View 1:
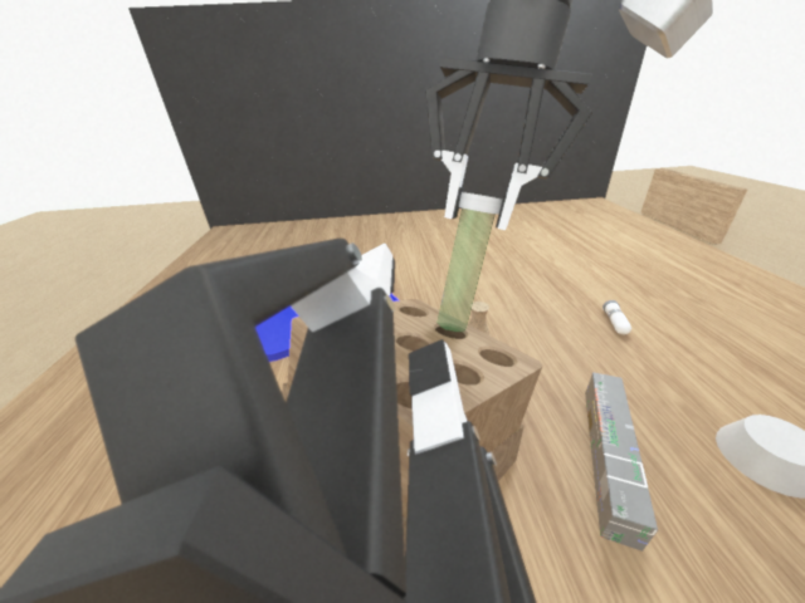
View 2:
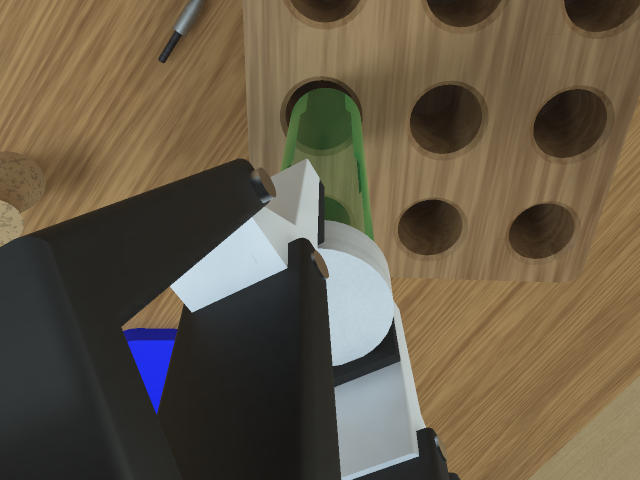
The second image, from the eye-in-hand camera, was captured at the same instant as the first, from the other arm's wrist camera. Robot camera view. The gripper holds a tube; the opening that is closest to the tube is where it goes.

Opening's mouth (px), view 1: [451, 330]
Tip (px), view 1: [451, 325]
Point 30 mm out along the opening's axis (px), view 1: [458, 299]
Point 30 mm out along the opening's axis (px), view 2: [319, 147]
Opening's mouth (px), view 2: [321, 117]
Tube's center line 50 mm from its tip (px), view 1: [464, 271]
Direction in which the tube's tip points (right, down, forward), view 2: [0.01, -0.53, 0.85]
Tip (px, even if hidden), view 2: [325, 121]
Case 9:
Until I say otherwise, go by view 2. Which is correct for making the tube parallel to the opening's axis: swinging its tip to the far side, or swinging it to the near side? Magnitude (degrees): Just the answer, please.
Far side, 1°
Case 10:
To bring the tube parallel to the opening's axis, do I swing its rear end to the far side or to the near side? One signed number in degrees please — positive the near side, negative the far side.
1
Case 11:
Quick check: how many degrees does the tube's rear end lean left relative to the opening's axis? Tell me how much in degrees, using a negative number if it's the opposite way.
0
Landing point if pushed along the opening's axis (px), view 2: [325, 117]
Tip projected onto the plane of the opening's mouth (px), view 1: [450, 331]
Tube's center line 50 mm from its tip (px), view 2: [323, 181]
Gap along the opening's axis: 0.0051 m
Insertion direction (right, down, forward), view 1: [-0.18, 0.92, 0.34]
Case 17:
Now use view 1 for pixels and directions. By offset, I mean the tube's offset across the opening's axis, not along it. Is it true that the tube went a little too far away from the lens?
No
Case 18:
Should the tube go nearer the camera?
No
